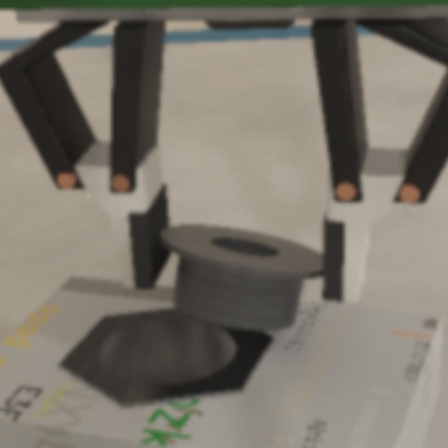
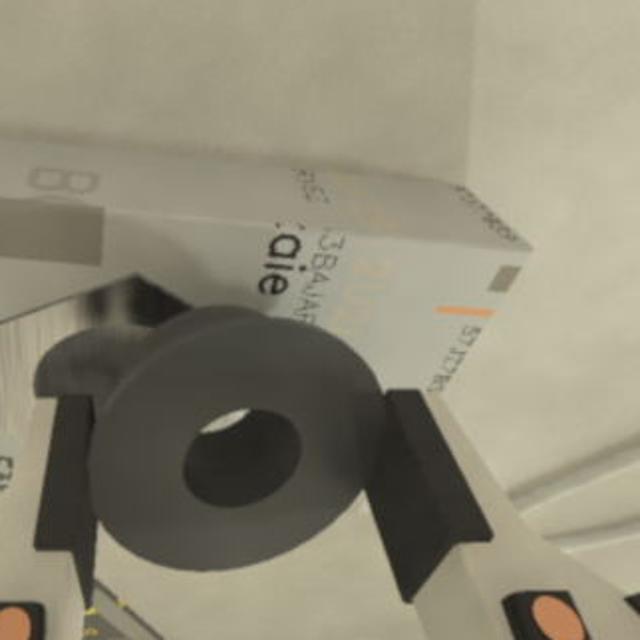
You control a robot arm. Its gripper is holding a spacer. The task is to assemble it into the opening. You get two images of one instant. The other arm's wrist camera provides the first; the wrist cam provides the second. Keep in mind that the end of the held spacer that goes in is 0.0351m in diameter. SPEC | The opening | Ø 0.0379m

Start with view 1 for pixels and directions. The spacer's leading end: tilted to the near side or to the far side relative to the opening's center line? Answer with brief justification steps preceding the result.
If it were straight, the spacer would be seen about 64° from end-on
It's seen about 74° from end-on
Its rear end leans 74 - 64 = 10° to the far side, so its leading end points to the near side
Answer: Near side
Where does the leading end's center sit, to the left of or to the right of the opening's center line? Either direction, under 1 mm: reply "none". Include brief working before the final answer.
Leading end at (233, 309), opening at (167, 350)
Gap along the axis ≈ 8.7 mm
Pushed straight in, it lands at (234, 336)
Its miss has a component of 68.0 px right
Scale that way ≈ 3.58 px/mm
Offset = 68.0 / 3.58 = 19.0 mm
Answer: Right
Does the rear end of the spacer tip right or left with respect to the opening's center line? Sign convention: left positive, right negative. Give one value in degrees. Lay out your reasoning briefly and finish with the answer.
Leading end at (233, 309)
10 mm back along its center line: (240, 274)
If it were straight, that would be at (232, 276)
The difference has a component of 8.2 px right
At about 3.65 px/mm, that's 8.2 / 3.65 = 2.2 mm
Its rear end leans asin(2.2 / 10) = 13° that way, so its leading end points left
Answer: -13
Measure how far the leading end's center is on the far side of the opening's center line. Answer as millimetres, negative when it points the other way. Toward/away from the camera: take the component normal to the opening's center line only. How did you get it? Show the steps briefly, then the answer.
View 1: leading end at (233, 309), opening at (167, 350)
View 2: leading end at (211, 390), opening at (124, 392)
Let g be the gap along the axis, d the offset away from view 1's camera, and s the offset to the right in view 1
s ≈ 19.0 mm
In view 1 it looks 10.1 mm out along the axis: 0.88 g + 0.47 d - 0.02 s = 10.1
In view 2 it looks -1.2 mm out along the axis: 0.75 g - 0.62 d - 0.22 s = -1.2
Solving: g = 8.8 mm, d = 5.8 mm
Answer: 5.8
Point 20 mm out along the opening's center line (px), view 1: (162, 284)
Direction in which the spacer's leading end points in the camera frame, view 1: [-0.16, 0.95, 0.27]
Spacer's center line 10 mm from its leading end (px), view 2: (227, 425)
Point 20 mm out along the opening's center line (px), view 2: (118, 479)
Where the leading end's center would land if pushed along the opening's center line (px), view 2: (207, 356)
